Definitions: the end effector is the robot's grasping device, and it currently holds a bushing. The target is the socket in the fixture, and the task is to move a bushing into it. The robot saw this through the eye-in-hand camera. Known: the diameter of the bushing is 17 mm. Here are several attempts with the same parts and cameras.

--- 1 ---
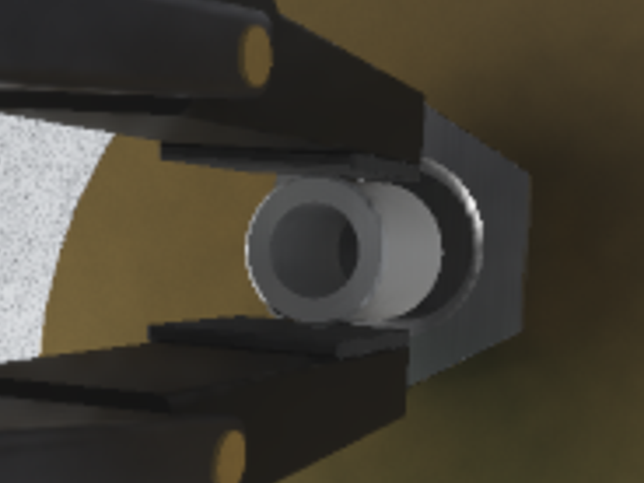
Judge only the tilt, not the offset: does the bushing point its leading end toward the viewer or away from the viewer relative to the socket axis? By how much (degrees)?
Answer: 0°

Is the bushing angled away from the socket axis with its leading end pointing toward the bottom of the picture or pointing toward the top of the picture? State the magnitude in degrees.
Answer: 0°

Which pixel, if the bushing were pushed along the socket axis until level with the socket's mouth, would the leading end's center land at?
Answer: (396, 251)

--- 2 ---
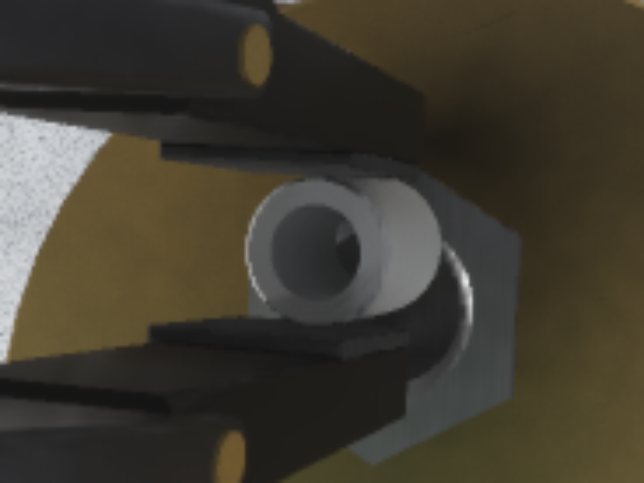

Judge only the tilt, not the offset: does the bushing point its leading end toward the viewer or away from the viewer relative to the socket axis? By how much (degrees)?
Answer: 3° toward

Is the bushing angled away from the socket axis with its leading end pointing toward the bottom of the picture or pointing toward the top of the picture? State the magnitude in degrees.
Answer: 1° down

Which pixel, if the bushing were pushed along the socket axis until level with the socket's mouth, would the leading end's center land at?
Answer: (377, 244)

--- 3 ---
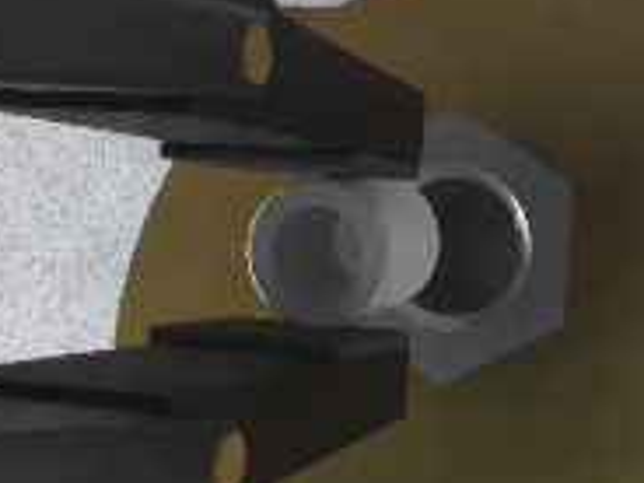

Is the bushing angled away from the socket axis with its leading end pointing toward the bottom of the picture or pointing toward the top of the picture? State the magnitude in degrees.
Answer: 5° up

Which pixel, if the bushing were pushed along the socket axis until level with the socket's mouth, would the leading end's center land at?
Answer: (431, 242)

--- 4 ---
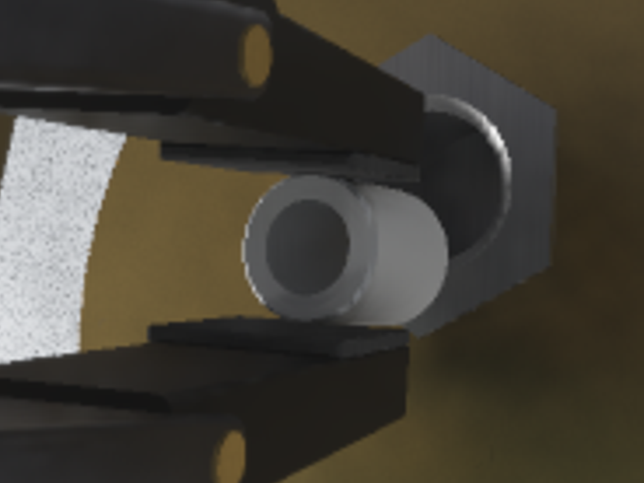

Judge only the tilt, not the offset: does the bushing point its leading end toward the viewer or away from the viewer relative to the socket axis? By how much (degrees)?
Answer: 4° toward

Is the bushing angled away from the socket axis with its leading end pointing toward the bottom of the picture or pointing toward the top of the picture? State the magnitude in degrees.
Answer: 2° down

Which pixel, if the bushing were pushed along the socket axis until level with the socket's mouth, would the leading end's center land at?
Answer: (412, 259)

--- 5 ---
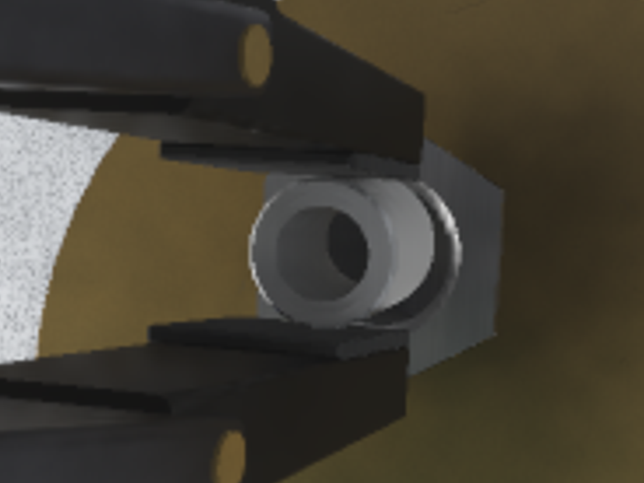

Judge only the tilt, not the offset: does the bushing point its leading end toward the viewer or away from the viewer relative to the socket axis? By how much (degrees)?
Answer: 3° away

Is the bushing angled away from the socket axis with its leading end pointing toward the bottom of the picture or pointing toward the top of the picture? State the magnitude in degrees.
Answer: 5° up

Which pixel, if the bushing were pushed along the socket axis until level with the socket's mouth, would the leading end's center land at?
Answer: (410, 242)

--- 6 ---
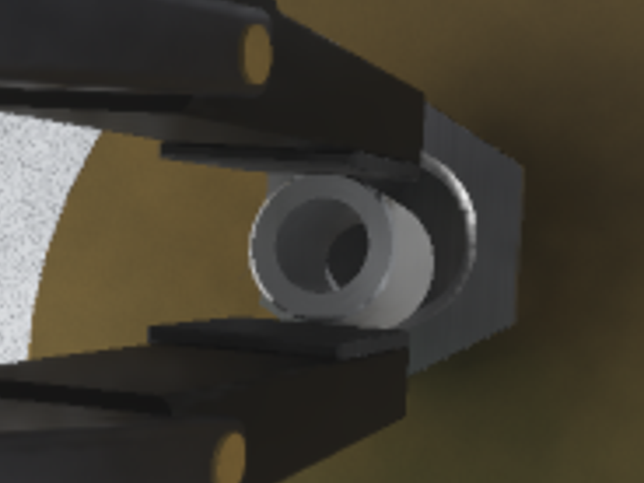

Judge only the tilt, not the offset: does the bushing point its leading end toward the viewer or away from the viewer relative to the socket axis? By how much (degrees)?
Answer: 5° away

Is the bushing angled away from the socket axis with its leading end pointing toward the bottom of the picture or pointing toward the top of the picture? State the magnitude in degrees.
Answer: 7° down

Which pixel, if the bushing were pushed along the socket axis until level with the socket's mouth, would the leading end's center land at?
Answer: (385, 264)

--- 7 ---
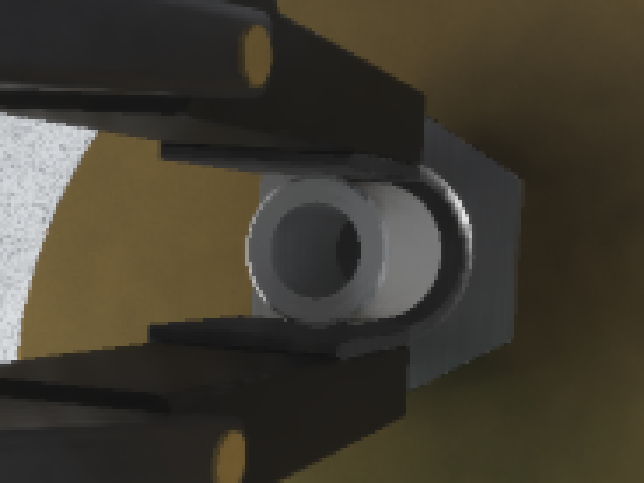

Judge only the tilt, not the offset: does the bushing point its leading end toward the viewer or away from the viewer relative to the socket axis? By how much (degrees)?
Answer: 0°

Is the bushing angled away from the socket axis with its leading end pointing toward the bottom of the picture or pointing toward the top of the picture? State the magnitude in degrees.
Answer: 0°

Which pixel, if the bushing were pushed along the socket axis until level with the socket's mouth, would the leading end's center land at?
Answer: (382, 251)

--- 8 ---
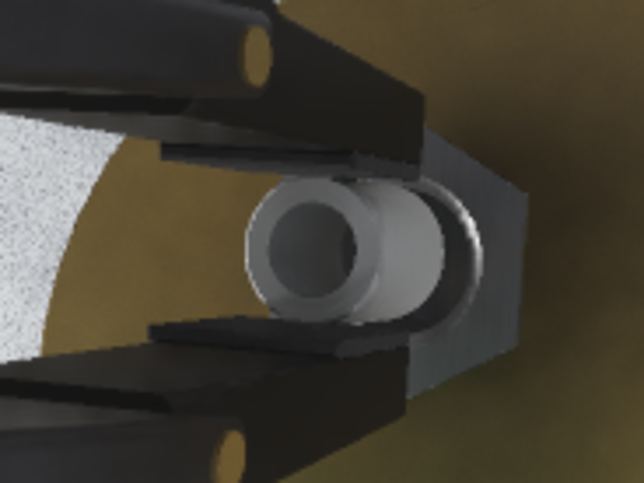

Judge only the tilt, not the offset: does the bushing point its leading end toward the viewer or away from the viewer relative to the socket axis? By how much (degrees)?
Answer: 5° toward

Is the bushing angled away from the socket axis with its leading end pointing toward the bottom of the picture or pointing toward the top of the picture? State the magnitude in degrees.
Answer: 1° down

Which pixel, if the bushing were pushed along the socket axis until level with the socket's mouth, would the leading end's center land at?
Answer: (408, 252)
